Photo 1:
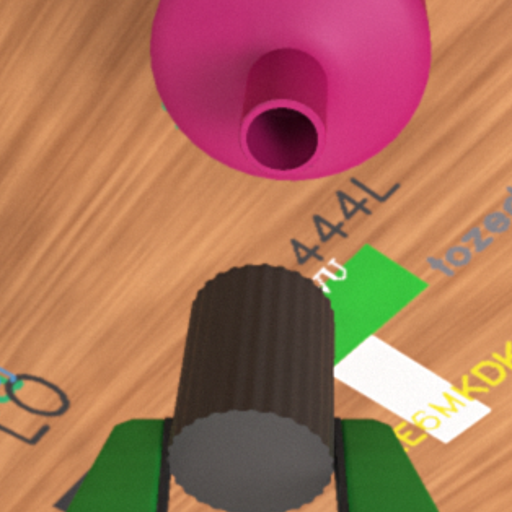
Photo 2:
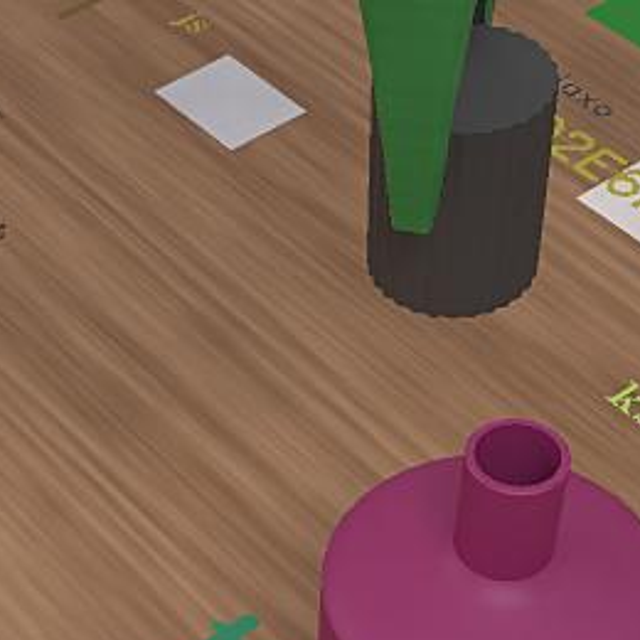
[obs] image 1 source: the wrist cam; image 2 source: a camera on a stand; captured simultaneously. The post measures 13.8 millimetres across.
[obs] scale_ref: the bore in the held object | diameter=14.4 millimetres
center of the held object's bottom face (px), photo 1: (262, 318)
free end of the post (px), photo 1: (282, 139)
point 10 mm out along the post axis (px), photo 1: (278, 174)
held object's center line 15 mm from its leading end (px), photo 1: (255, 397)
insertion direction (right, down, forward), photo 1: [0.07, -0.65, 0.75]
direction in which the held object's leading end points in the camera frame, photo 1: [0.06, -0.68, 0.73]
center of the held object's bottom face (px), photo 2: (451, 261)
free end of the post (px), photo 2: (517, 454)
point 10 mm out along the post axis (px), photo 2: (526, 400)
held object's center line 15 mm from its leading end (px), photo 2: (459, 160)
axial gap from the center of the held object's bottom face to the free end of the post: 29.8 mm
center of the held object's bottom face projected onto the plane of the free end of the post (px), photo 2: (432, 433)
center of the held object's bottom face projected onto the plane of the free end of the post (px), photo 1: (273, 200)
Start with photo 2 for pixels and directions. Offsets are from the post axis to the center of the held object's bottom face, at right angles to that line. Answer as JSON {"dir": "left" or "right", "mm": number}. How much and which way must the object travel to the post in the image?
{"dir": "right", "mm": 11.3}
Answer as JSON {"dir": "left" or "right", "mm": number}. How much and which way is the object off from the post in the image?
{"dir": "left", "mm": 11.3}
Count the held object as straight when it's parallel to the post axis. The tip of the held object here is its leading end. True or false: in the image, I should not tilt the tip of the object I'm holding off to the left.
False
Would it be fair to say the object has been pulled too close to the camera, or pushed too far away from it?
pushed
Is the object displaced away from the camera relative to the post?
Yes
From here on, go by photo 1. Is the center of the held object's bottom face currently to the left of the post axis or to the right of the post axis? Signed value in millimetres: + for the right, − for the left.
-0.4
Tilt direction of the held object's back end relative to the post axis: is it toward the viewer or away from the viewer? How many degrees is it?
away, 2 degrees
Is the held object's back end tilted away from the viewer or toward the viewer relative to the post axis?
away
